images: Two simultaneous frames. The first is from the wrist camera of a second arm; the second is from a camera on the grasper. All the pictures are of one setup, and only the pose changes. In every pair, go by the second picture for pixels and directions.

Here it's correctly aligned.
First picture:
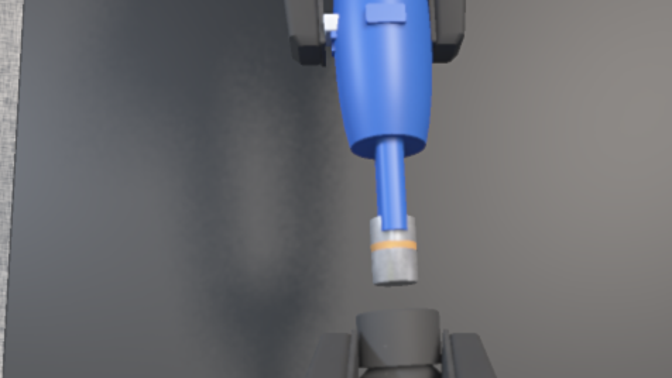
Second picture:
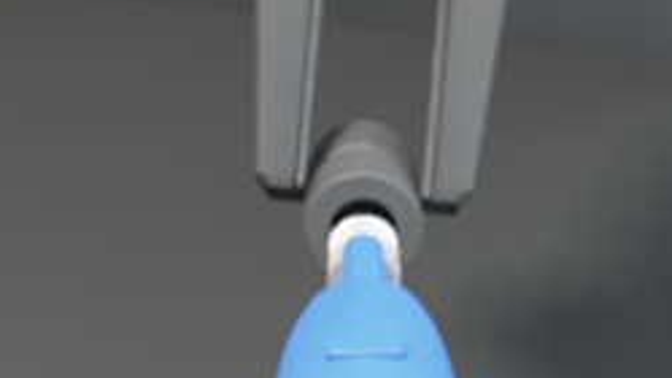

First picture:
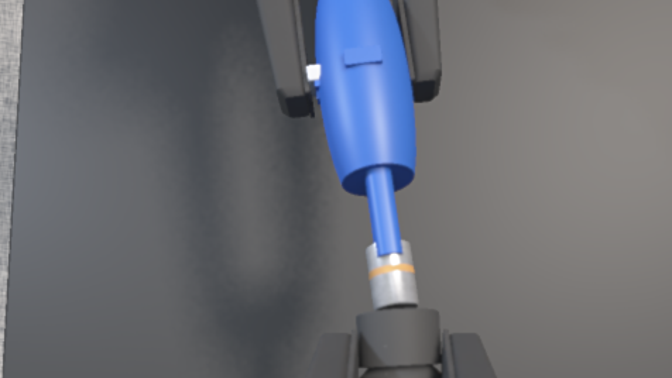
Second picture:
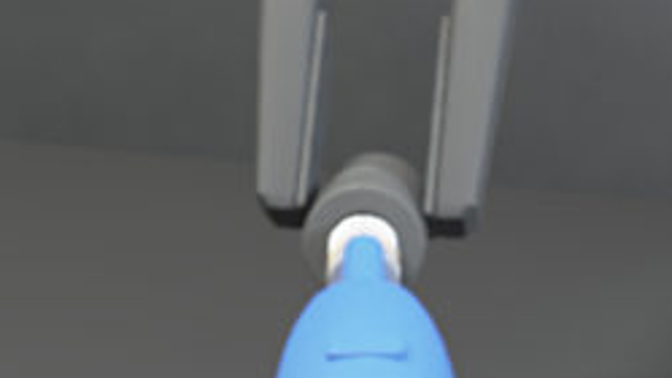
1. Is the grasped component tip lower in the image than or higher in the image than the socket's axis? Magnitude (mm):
0.1 mm higher
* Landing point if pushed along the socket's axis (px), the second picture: x=363, y=245
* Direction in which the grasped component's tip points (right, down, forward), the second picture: [-0.01, -0.52, 0.86]

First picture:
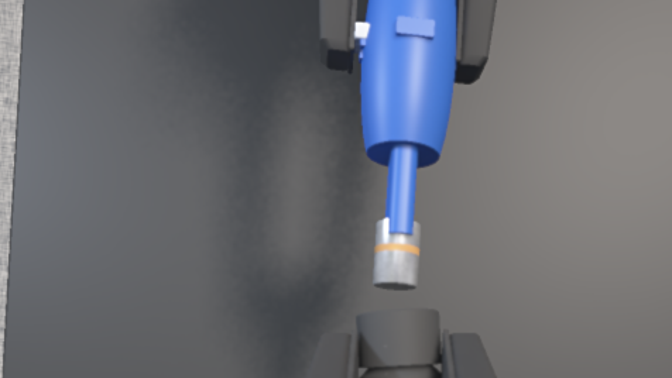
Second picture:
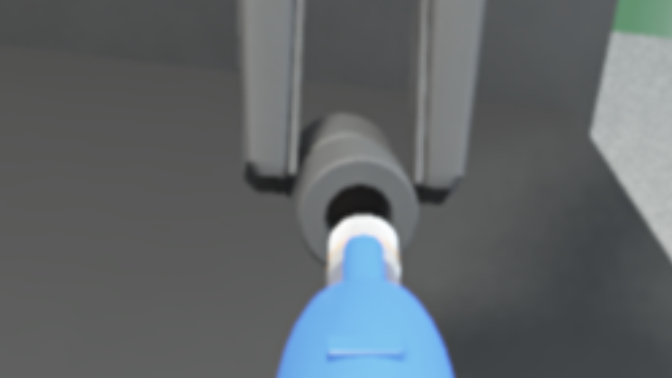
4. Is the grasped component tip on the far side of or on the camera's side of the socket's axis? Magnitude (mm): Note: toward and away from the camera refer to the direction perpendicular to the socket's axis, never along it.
2.1 mm to the far side
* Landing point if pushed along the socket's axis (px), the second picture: x=358, y=233
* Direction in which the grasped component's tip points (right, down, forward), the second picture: [-0.01, -0.52, 0.86]

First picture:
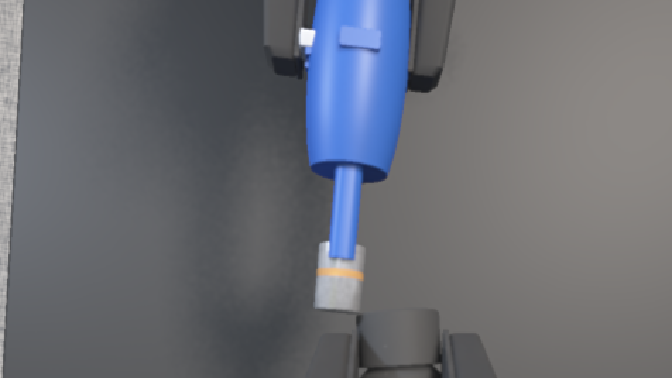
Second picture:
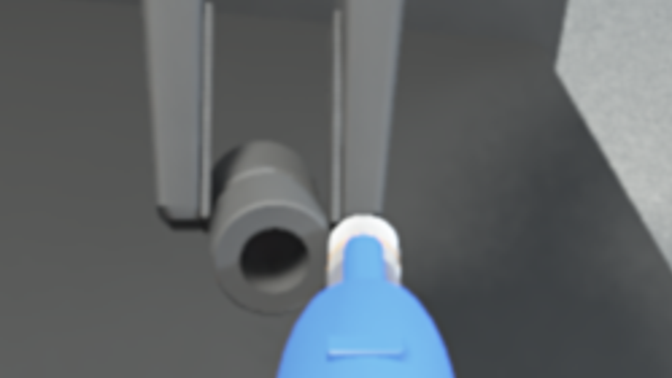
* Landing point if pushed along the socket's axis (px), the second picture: x=362, y=245
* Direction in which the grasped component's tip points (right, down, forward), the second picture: [-0.01, -0.52, 0.86]
